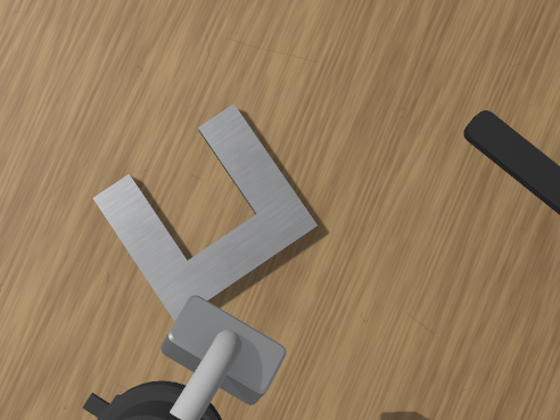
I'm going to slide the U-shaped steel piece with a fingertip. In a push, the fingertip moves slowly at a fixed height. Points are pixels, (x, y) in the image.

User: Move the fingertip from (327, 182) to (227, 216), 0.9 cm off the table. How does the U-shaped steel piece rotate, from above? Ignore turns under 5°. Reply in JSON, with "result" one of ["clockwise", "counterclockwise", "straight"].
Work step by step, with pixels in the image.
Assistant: In the image, it goes mostly left.
The center of mass is at (211, 222).
The push's line passes through the center of mass.
Pushing left, through the center of mass, slides it with almost no turn.
Answer: {"result": "straight"}
